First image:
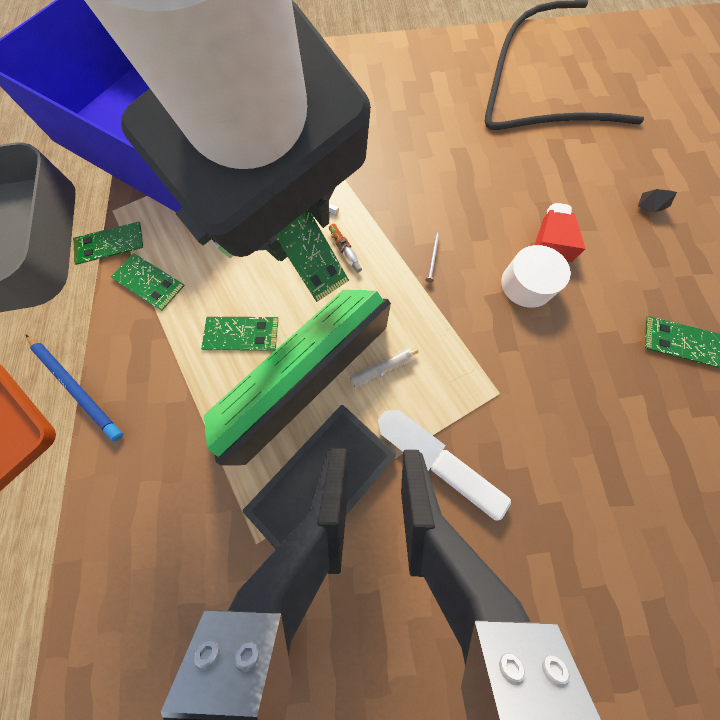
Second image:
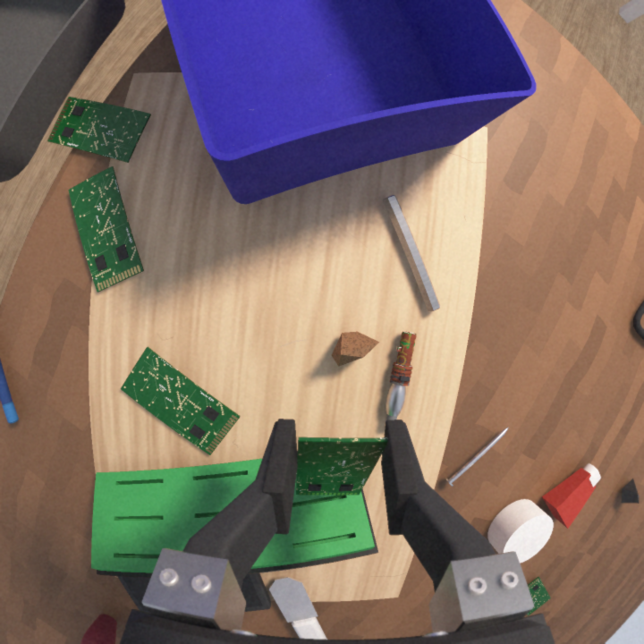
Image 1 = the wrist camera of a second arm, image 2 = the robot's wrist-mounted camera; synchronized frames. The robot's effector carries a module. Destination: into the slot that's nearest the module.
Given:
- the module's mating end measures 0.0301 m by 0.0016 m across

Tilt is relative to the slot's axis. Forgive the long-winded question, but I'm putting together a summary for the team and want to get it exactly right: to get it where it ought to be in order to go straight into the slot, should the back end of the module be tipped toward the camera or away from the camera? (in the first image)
Toward
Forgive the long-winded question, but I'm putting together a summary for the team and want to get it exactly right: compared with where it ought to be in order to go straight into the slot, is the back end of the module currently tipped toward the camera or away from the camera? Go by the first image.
Away
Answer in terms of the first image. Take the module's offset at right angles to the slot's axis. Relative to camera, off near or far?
Far
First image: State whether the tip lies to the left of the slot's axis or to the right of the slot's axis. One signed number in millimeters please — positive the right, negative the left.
5.7
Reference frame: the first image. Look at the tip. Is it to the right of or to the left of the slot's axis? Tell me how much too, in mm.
5.7 mm right
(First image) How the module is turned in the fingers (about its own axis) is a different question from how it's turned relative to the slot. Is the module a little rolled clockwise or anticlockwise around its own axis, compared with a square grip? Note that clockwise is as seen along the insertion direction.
Anticlockwise
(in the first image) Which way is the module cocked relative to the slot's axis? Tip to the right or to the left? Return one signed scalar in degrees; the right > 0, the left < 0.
-5.4
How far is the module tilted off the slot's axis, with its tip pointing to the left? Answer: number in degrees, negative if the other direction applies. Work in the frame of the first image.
5.4
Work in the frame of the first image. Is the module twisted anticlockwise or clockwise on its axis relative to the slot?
Clockwise
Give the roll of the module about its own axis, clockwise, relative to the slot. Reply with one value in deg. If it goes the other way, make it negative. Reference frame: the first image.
9.8
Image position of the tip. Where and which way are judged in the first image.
(332, 291)
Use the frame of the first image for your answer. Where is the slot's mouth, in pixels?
(336, 308)
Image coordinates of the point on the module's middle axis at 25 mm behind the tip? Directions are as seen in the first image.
(315, 261)
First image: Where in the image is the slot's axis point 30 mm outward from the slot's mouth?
(313, 277)
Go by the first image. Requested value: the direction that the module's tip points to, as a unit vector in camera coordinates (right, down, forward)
[0.48, 0.77, 0.42]
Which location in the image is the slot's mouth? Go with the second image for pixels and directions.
(316, 501)
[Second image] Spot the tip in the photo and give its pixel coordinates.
(327, 493)
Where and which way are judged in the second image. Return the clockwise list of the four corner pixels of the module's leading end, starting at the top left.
(295, 491), (358, 491), (358, 495), (295, 494)
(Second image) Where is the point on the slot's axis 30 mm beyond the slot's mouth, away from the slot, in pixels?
(313, 484)
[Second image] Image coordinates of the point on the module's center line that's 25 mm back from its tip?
(332, 476)
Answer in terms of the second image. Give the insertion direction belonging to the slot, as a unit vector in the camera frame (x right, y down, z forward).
[0.02, 0.67, 0.74]
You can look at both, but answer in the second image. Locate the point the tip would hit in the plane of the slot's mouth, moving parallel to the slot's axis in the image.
(327, 500)
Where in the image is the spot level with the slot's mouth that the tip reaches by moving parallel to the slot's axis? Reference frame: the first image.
(342, 304)
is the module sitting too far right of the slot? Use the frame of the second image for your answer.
yes
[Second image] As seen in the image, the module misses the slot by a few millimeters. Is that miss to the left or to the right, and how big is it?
To the right, 5.7 mm
